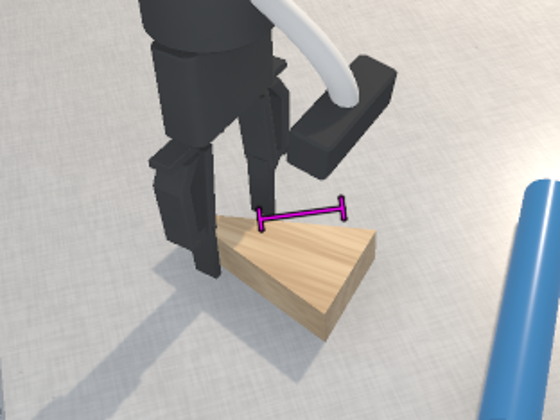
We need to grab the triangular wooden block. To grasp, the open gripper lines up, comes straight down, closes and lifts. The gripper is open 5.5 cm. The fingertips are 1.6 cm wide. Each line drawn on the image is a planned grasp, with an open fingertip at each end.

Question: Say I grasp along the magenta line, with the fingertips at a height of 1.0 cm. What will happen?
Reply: The fingers miss it, and close on air.
